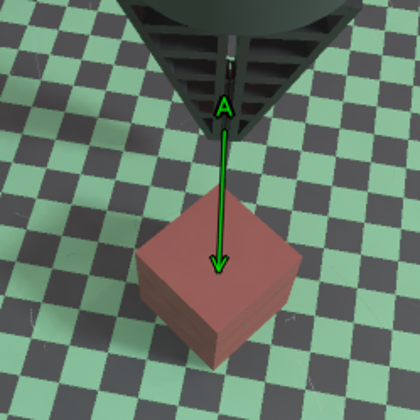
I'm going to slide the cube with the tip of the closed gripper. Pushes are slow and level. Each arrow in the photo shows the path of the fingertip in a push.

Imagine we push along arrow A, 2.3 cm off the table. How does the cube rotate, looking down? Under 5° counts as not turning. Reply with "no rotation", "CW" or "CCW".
no rotation
